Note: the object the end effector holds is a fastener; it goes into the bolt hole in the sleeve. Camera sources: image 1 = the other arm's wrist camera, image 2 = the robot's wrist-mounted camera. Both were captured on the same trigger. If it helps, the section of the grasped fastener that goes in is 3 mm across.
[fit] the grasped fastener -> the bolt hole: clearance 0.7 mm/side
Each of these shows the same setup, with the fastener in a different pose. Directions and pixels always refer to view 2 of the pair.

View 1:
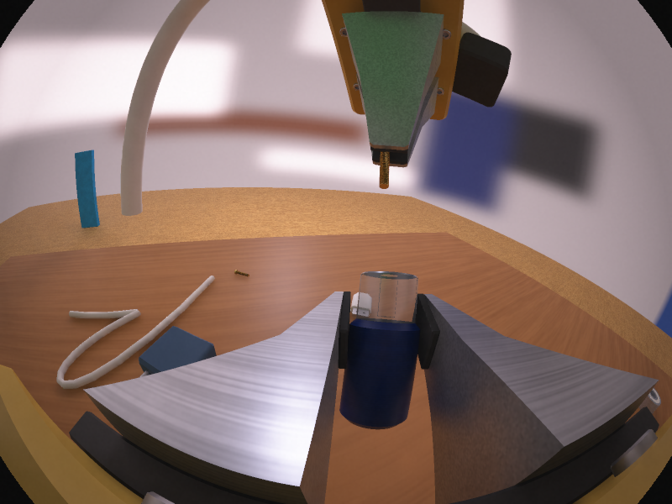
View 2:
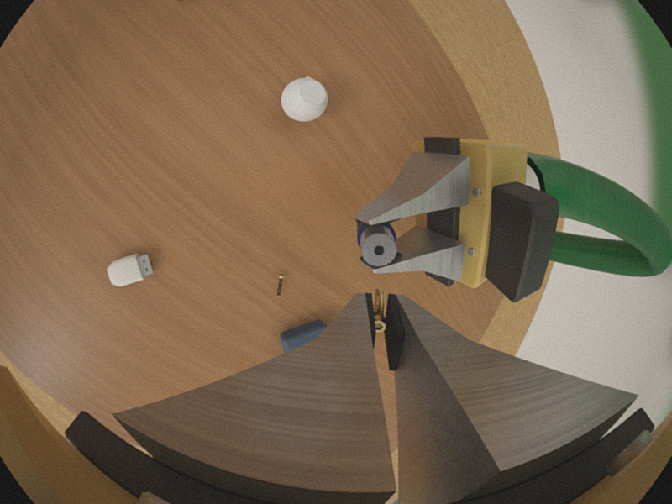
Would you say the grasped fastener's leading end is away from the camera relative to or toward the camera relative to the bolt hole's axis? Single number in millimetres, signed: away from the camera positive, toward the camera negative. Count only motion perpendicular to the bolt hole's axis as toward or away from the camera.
2.4
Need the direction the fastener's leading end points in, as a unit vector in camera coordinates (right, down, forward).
[0.17, -0.40, 0.90]

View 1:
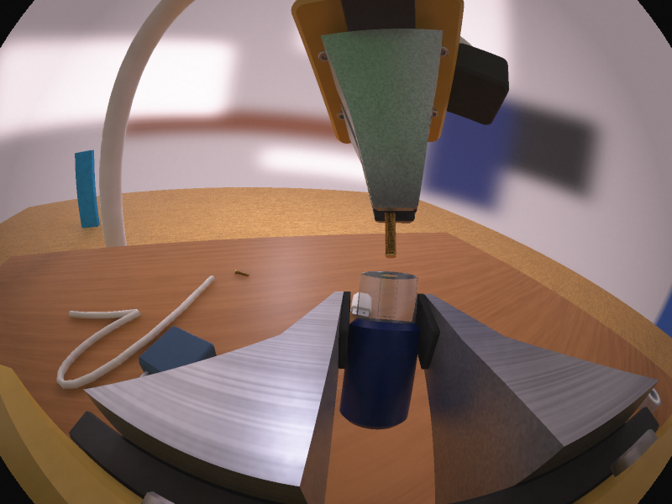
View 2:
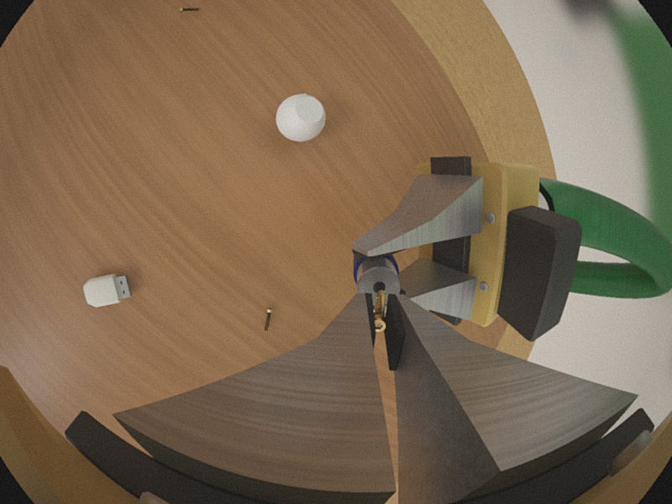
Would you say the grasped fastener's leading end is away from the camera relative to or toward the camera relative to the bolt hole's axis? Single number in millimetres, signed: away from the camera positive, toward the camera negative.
0.1
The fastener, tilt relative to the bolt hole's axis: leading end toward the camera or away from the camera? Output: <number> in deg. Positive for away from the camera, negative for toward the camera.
-1
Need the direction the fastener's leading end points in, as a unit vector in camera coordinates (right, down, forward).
[0.22, -0.34, 0.92]

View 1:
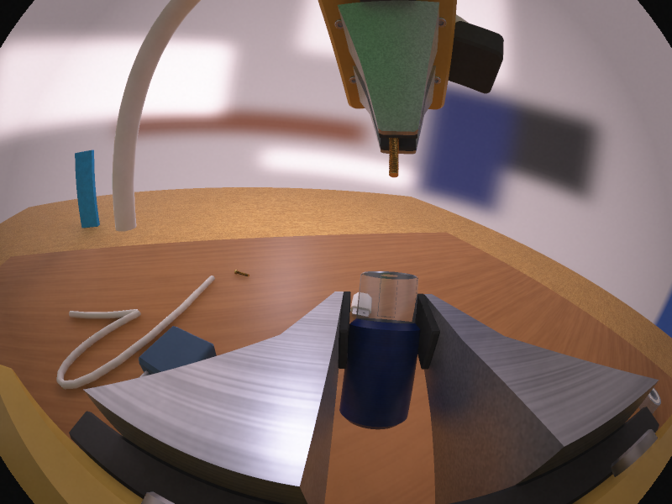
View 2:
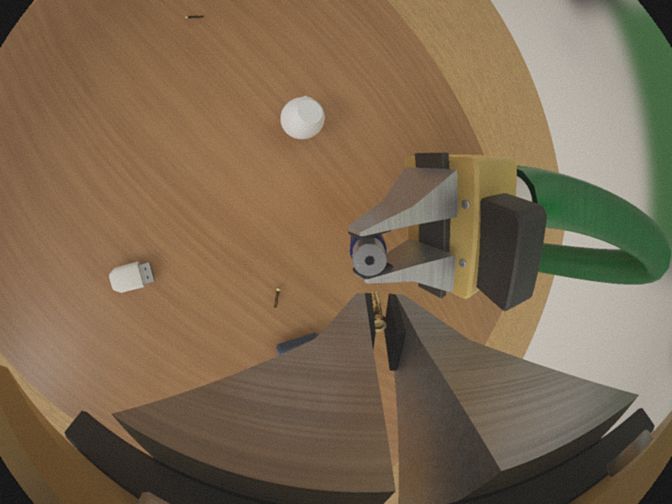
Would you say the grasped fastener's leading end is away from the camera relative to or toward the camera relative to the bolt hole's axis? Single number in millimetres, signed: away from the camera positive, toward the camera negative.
0.0
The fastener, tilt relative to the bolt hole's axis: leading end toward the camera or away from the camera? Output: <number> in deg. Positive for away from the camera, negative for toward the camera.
0
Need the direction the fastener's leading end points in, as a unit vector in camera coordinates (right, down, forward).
[0.07, -0.34, 0.94]

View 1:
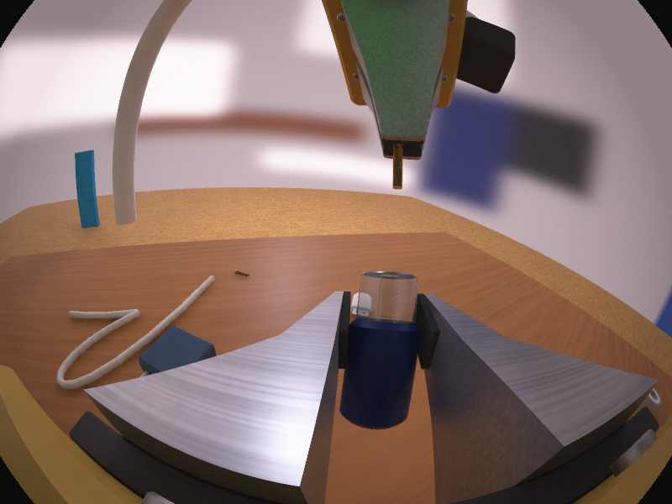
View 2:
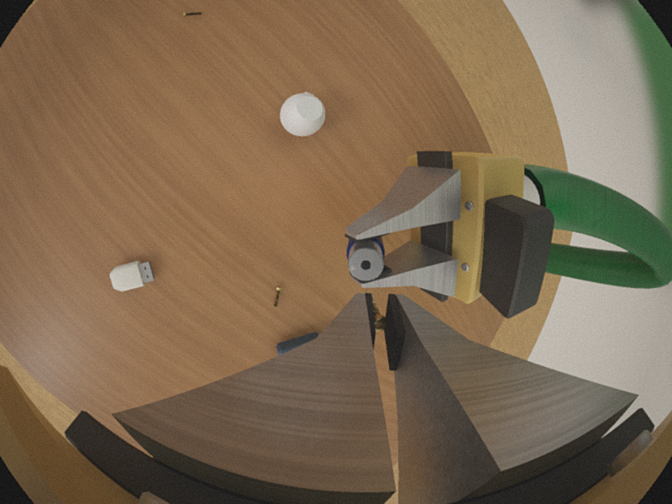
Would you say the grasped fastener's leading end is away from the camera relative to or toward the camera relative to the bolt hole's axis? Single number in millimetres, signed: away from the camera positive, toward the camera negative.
-1.1
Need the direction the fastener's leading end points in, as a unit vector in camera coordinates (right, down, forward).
[-0.09, -0.35, 0.93]

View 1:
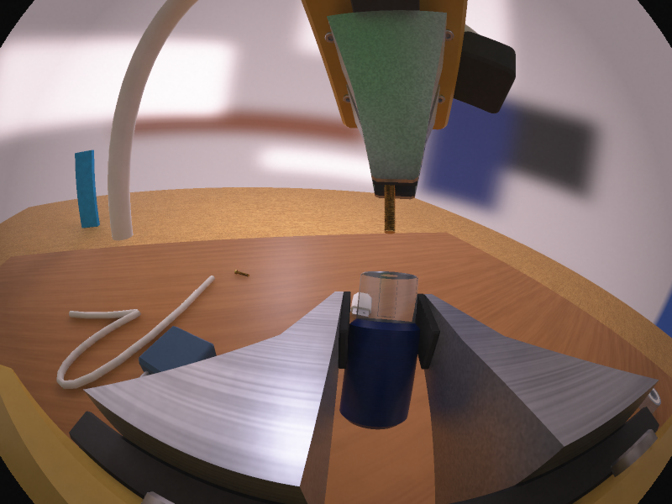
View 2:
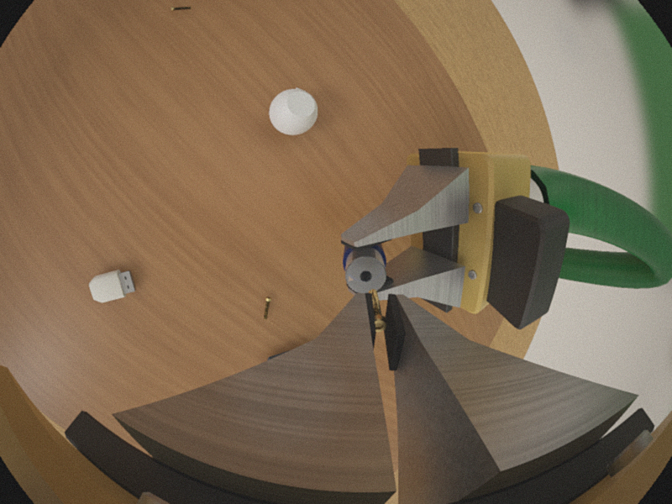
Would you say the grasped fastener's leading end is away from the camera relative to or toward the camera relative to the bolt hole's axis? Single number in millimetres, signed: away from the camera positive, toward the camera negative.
0.9
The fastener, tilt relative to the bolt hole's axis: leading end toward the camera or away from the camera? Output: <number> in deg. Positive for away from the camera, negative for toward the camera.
-2
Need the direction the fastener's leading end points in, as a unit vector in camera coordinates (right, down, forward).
[0.04, -0.37, 0.93]

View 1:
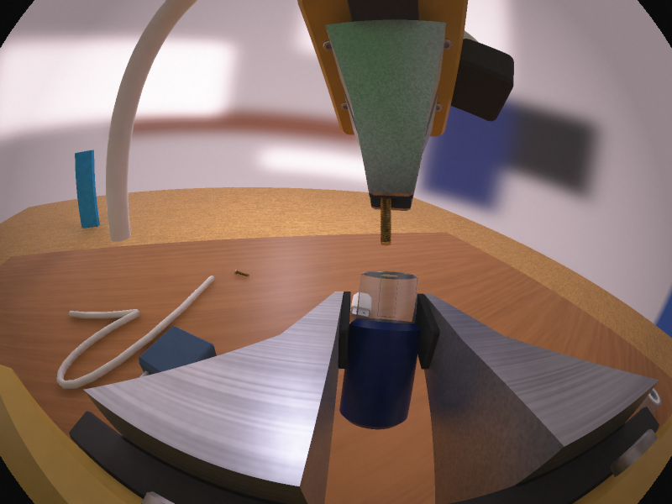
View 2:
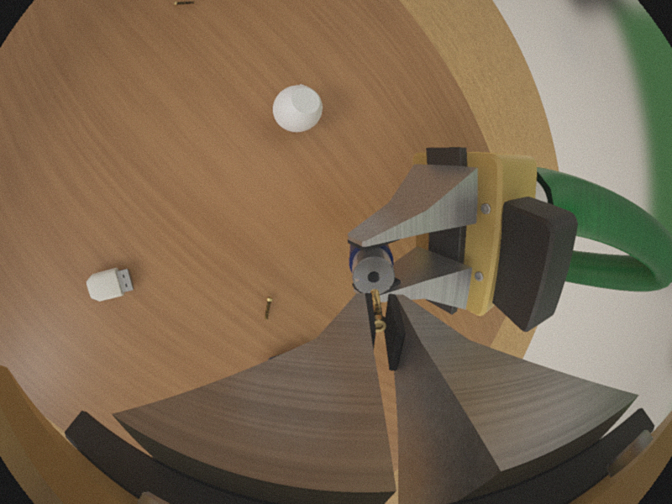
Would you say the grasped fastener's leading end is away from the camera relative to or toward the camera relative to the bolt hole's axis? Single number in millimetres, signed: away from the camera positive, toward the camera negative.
1.5
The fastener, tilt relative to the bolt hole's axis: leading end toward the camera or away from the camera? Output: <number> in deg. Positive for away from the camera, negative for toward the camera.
-3
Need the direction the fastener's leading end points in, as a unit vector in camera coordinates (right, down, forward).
[0.07, -0.38, 0.92]
